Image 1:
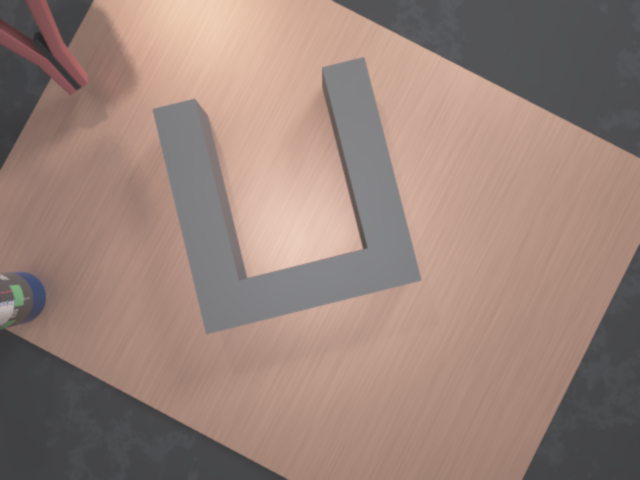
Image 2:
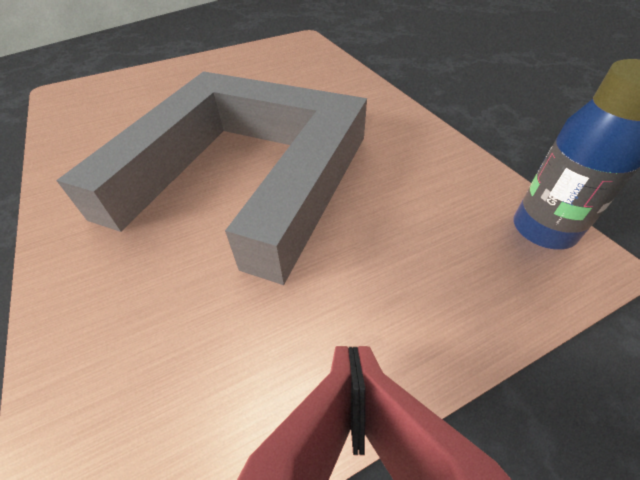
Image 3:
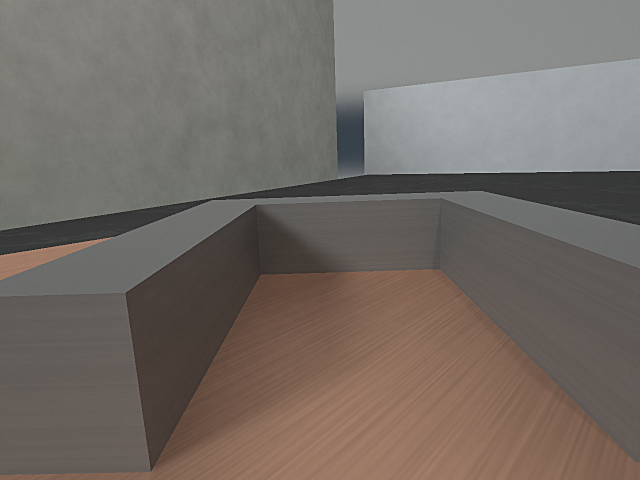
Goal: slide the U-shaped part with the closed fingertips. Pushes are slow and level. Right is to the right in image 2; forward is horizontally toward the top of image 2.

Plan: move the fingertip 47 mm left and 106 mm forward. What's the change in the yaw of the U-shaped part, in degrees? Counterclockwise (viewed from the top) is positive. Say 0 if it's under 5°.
-12
